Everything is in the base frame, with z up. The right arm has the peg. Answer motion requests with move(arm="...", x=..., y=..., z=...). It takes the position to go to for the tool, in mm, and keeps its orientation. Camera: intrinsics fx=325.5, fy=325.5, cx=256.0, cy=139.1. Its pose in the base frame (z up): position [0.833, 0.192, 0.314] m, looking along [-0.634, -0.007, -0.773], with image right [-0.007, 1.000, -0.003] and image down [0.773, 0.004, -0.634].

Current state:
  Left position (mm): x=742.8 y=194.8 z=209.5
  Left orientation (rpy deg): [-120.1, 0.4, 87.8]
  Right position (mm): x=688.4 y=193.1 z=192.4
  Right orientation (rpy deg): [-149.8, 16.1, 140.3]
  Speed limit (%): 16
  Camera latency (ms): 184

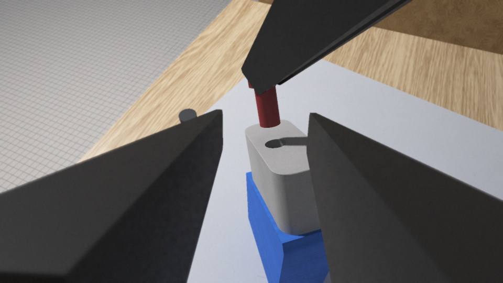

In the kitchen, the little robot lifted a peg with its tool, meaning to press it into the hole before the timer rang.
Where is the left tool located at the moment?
x=742.8 y=194.8 z=209.5
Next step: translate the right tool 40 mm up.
move(arm="right", x=688.4, y=193.1, z=232.4)
